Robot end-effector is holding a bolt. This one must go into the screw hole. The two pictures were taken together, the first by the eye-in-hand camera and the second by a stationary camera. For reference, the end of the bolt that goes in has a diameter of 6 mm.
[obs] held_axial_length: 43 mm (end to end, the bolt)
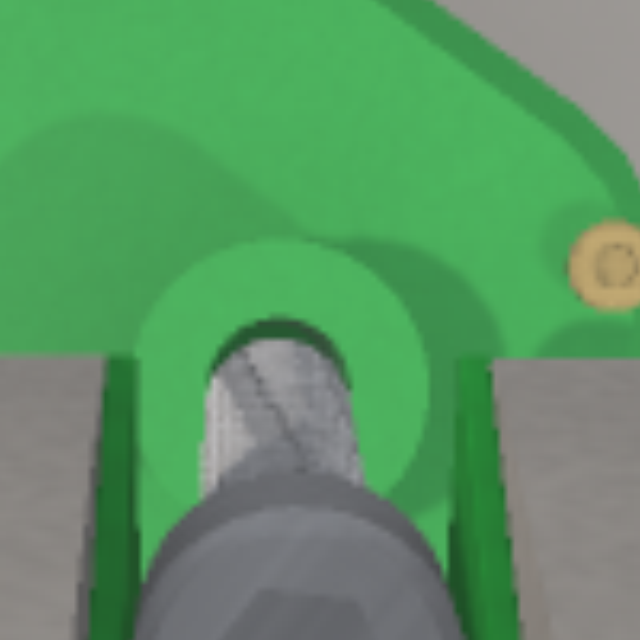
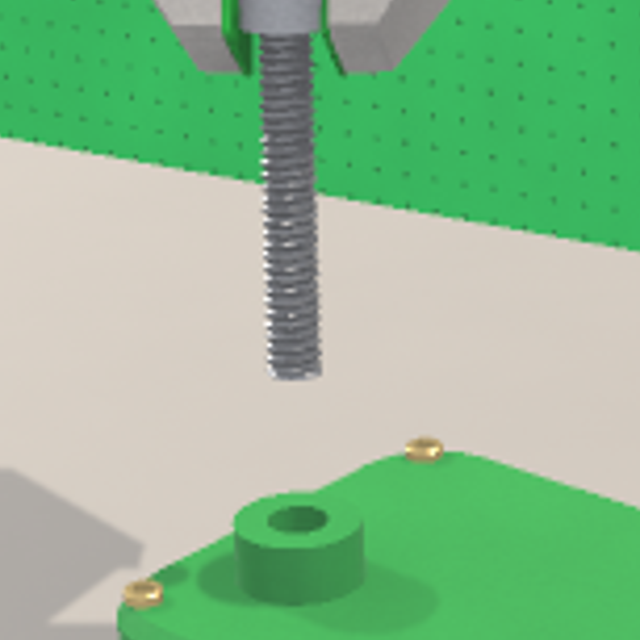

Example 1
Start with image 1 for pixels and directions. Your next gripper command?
Tilt the bolt's rear end 9 deg up in the image, pivoting on its leading end. Then push it straight in.
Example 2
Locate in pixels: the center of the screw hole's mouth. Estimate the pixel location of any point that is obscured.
(278, 389)
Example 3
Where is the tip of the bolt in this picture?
(277, 407)
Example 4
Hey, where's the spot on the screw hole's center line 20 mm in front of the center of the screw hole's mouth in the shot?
(288, 396)
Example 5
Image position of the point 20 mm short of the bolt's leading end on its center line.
(285, 507)
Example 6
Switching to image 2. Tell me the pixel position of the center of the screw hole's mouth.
(297, 519)
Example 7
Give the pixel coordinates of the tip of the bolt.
(294, 374)
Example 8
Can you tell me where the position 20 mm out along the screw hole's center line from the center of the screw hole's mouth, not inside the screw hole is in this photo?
(288, 348)
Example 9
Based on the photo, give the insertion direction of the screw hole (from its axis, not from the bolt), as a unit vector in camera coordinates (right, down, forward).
[0.06, 0.92, 0.38]
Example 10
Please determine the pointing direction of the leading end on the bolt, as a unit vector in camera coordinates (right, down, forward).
[0.03, 0.97, 0.23]
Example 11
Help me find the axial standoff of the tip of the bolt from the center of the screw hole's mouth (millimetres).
16.8
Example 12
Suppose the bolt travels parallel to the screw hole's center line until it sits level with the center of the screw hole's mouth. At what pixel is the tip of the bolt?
(302, 517)
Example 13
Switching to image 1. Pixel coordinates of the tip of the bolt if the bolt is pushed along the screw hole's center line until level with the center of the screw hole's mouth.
(270, 399)
